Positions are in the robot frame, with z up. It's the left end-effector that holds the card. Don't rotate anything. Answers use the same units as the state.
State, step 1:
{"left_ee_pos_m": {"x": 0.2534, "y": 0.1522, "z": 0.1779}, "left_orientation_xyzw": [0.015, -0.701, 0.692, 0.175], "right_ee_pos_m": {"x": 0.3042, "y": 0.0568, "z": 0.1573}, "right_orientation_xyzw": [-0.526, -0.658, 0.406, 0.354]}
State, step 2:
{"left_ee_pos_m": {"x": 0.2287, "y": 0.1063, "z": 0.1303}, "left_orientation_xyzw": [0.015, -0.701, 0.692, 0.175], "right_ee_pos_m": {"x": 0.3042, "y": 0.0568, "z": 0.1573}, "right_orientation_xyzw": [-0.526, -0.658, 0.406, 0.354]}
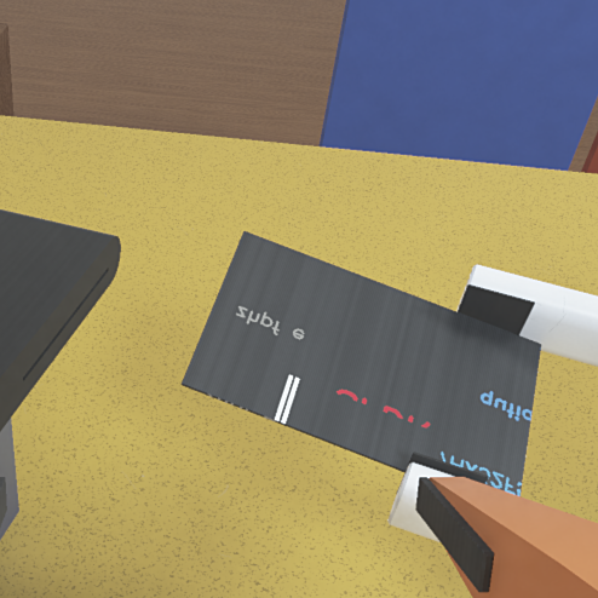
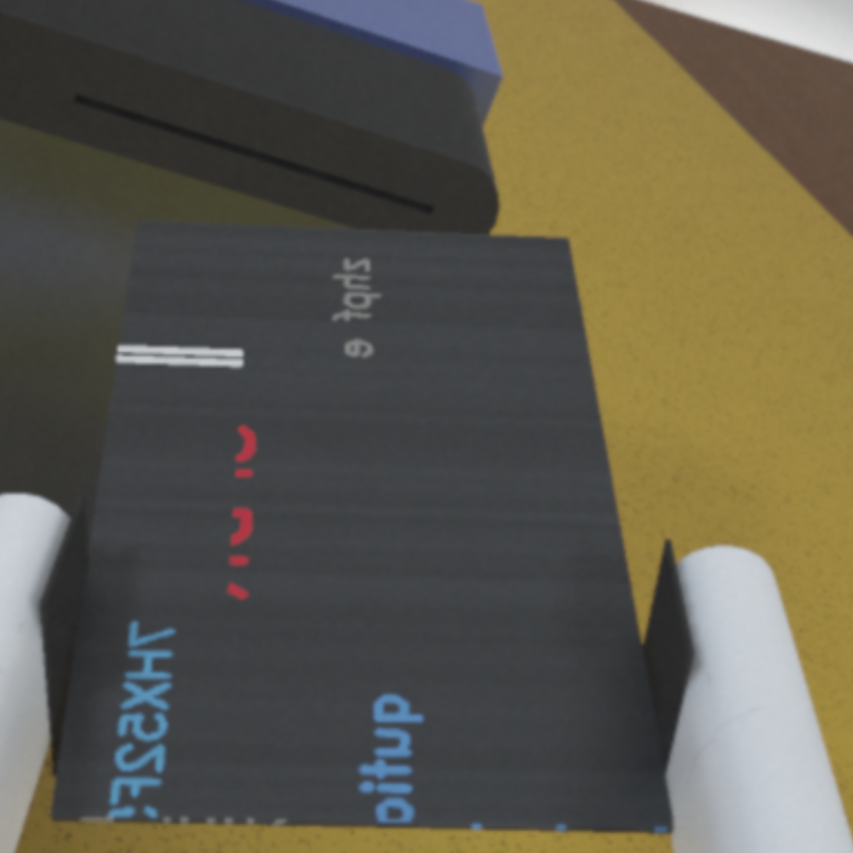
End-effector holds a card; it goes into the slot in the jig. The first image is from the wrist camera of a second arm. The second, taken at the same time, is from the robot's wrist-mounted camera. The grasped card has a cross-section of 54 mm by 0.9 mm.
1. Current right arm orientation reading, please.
[-0.526, -0.658, 0.406, 0.354]

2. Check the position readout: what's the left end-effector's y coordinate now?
0.1063 m

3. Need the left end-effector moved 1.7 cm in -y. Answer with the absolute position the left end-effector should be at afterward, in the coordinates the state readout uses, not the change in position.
{"x": 0.2287, "y": 0.0893, "z": 0.1303}
